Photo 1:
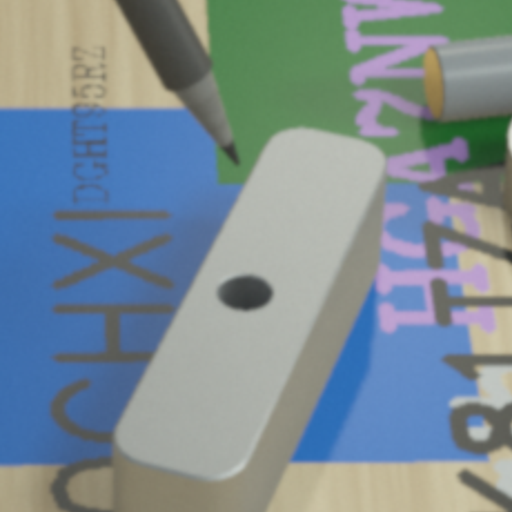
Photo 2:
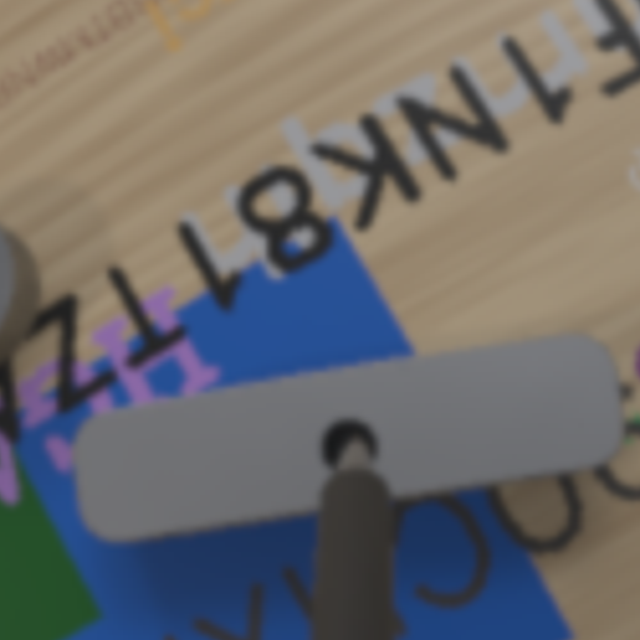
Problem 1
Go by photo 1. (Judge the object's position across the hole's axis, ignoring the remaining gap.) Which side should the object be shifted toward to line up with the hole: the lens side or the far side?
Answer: the far side
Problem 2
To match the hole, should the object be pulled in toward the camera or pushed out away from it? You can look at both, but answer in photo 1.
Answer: Pushed out
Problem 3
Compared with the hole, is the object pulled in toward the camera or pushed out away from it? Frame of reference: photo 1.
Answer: Pulled in
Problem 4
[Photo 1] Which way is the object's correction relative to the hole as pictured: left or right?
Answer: Right
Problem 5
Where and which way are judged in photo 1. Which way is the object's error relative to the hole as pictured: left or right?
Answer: Left
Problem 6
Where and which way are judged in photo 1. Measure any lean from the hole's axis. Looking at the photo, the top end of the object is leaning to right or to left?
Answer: left
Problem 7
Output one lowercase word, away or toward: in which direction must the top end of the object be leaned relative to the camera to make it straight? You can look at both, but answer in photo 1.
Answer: toward
